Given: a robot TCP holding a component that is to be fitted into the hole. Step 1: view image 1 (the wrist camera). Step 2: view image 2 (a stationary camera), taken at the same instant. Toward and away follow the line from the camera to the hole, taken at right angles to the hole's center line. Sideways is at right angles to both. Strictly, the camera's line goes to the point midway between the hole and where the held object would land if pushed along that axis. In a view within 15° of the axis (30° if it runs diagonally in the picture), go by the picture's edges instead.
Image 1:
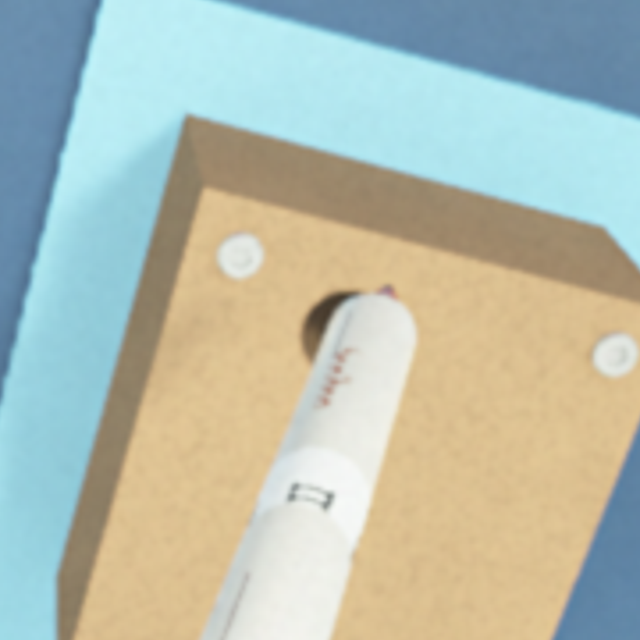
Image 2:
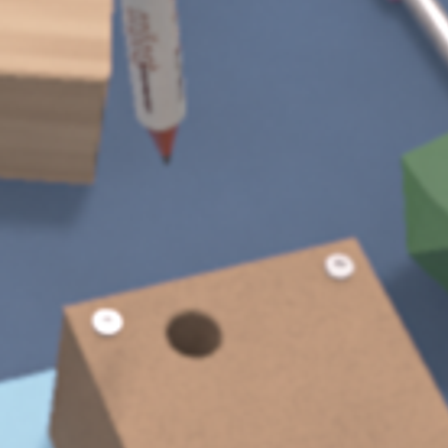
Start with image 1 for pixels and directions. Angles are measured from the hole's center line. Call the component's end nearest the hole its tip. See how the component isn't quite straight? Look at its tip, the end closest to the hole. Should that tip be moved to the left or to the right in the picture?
Left

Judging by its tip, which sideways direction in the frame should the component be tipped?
Left

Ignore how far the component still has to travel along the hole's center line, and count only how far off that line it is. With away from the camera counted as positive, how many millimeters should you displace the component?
12 mm

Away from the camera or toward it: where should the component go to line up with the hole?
Away from it

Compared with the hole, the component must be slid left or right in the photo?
Left

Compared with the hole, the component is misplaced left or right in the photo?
Right
